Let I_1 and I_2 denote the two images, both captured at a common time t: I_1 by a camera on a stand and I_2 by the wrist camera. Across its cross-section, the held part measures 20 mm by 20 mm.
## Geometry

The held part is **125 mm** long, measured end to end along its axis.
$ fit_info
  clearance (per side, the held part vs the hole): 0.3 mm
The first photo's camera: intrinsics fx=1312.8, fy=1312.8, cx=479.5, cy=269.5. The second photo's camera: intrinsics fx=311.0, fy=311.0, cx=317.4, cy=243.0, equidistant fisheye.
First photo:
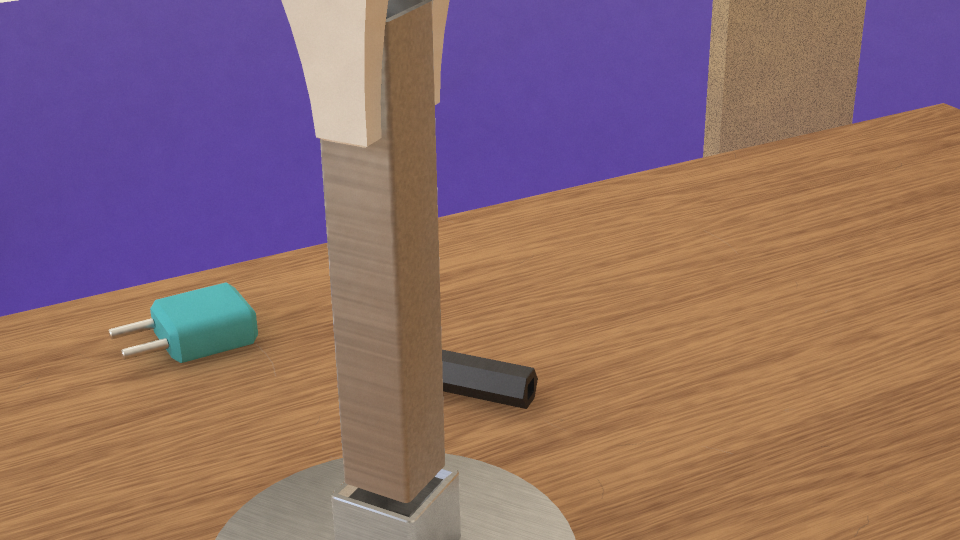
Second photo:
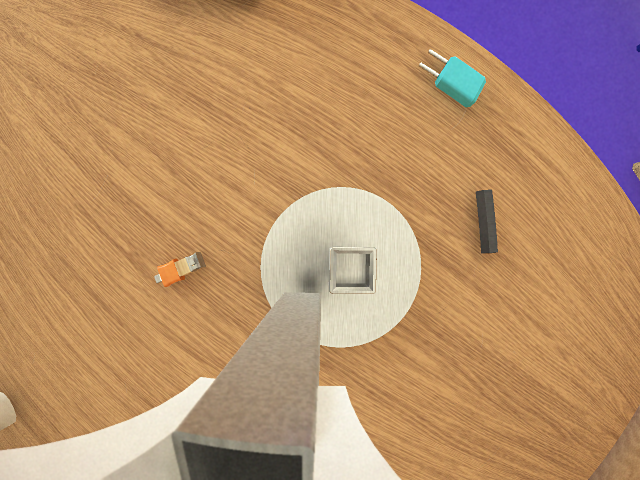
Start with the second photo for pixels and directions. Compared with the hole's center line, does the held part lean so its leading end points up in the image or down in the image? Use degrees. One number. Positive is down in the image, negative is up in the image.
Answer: 0
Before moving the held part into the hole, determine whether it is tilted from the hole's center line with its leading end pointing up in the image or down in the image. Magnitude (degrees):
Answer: 0 degrees
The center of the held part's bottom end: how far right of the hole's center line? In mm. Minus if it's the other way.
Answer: -29.4
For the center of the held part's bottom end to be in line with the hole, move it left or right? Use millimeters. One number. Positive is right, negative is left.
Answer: +29.4
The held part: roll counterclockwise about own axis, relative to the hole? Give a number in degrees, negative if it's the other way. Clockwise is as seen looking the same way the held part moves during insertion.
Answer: 0
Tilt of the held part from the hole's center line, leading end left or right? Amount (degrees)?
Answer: 0 degrees
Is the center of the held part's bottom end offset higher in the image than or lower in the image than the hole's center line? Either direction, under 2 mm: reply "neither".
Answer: Lower
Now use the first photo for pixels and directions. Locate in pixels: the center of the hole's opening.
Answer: (395,482)
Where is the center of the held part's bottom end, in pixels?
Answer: (395,472)
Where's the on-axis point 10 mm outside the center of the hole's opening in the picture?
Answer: (394,454)
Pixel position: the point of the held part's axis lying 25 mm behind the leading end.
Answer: (391,391)
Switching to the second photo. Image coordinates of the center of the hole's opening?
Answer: (353,270)
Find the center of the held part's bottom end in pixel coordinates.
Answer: (301,311)
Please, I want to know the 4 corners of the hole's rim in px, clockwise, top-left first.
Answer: (336,253), (370,253), (369,287), (336,287)
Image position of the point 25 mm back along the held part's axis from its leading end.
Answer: (297,323)
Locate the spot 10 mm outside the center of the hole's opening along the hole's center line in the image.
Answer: (355,272)
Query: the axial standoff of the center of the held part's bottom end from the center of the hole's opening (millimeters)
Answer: 28.6
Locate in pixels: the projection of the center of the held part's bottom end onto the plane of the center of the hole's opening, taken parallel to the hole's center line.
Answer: (304,301)
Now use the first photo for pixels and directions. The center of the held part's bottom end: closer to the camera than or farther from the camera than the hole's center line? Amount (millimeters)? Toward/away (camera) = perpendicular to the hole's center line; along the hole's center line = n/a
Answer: 35.0 mm closer
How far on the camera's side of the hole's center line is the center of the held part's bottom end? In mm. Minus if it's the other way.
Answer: +35.0
